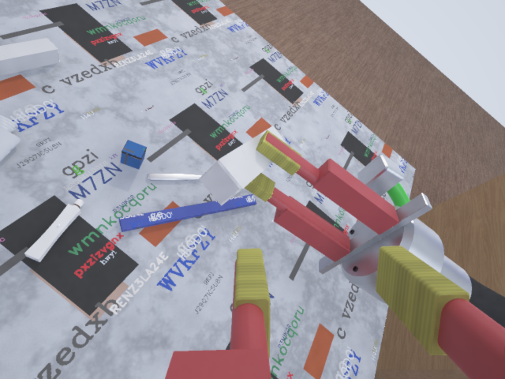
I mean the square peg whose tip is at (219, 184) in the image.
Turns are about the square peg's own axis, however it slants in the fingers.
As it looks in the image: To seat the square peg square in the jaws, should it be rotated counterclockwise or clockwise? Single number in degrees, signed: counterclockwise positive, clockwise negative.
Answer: 8
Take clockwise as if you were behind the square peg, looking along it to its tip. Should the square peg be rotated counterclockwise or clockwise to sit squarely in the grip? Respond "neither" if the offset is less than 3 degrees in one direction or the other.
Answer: clockwise
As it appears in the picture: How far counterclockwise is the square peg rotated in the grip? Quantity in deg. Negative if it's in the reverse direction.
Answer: -8
